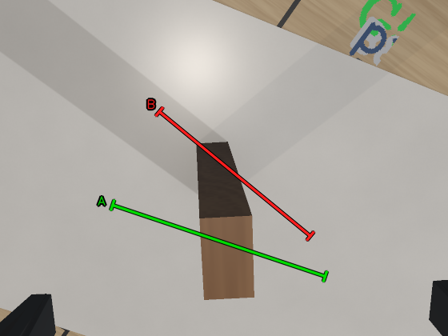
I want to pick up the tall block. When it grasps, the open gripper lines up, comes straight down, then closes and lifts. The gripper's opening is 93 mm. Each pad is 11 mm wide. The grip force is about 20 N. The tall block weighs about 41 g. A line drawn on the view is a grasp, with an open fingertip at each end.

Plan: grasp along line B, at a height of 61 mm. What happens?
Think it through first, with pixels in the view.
Open fingertips: (159, 111) and (310, 235)
Way in: clear.
The fingers overlap it by 53 mm from their tips.
They meet a corner or a slope.
That's too steep for friction to hold.
Answer: It slips out as the fingers close.
